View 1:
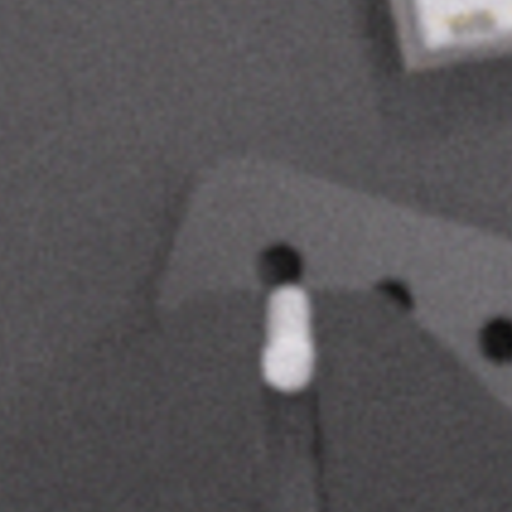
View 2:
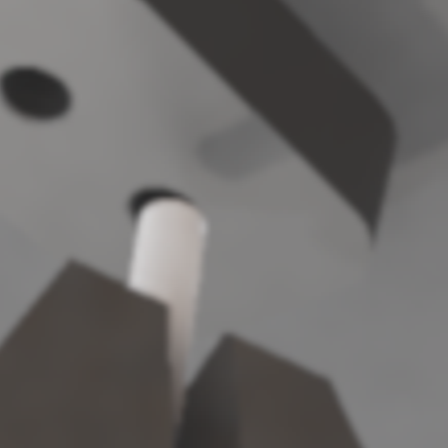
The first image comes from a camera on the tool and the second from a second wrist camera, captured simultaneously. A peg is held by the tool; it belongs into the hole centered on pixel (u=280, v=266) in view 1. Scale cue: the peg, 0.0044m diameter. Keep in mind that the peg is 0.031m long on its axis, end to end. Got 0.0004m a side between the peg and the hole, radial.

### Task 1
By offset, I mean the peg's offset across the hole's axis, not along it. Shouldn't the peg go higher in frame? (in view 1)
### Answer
Yes
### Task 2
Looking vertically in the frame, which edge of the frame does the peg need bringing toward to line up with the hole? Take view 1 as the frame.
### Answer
The top edge
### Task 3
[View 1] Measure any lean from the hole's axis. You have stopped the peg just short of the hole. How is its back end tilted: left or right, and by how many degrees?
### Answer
Left, 4°
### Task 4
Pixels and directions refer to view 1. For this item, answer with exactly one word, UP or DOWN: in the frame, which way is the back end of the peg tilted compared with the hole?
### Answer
DOWN
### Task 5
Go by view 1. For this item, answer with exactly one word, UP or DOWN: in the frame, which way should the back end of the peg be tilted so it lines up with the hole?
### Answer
UP
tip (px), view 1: [287, 307]
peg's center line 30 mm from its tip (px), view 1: [288, 362]
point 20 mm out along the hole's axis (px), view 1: [292, 255]
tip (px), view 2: [173, 223]
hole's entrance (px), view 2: [163, 214]
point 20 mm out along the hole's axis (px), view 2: [88, 438]
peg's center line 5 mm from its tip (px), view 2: [166, 273]
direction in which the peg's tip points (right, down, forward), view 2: [0.11, -0.64, 0.76]
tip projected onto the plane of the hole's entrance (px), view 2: [188, 177]
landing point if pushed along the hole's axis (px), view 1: [285, 307]
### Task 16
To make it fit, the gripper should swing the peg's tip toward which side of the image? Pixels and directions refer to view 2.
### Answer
Right
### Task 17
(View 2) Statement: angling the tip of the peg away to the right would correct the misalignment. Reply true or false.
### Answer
true
